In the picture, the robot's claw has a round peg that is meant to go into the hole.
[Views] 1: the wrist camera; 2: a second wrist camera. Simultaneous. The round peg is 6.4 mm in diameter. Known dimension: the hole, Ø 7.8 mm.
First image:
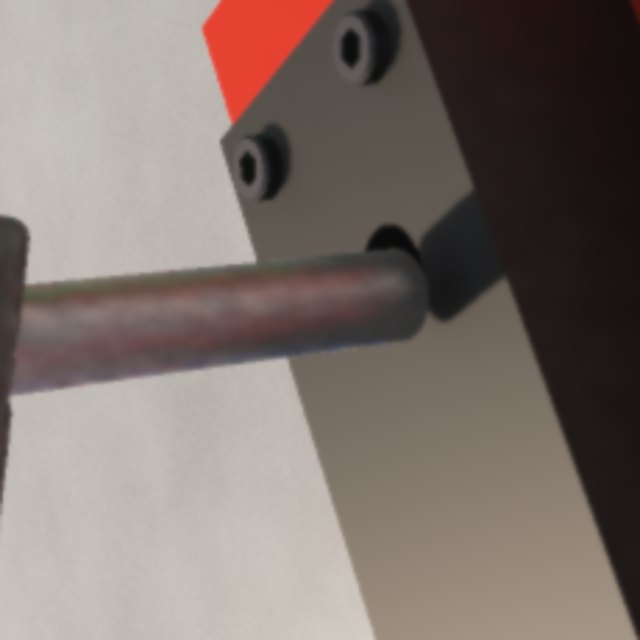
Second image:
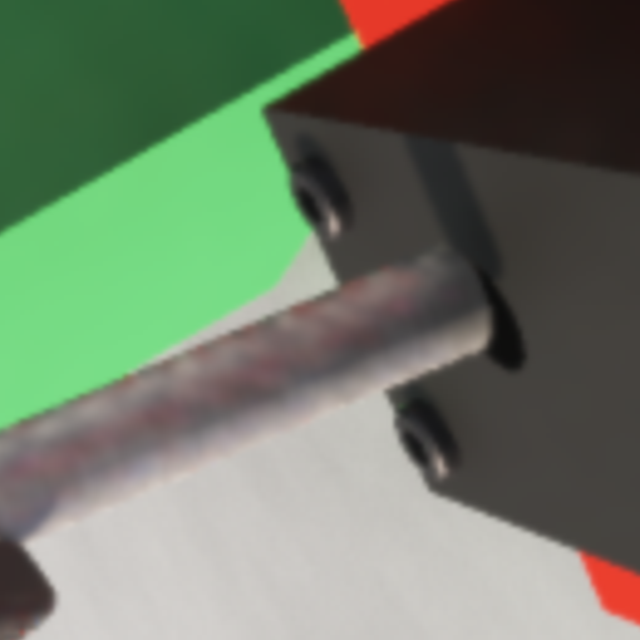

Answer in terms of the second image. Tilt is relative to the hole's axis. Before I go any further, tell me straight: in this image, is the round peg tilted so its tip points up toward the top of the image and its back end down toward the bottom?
No
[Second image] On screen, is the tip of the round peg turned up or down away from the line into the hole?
down
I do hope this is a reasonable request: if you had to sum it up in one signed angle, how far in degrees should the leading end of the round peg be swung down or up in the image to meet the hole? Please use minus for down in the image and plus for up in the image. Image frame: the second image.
+7°
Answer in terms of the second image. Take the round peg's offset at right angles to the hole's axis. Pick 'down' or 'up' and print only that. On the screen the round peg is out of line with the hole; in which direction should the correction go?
down
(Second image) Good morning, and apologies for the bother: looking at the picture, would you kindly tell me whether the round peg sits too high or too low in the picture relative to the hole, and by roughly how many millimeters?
Too high, by 2 mm
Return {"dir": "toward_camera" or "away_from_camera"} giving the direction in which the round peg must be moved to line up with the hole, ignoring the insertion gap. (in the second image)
{"dir": "away_from_camera"}
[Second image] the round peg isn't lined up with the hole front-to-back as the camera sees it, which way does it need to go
back, away from the camera
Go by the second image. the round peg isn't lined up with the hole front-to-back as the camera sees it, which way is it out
forward, toward the camera
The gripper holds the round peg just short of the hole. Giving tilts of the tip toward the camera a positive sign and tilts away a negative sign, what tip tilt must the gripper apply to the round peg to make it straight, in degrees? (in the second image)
+7°
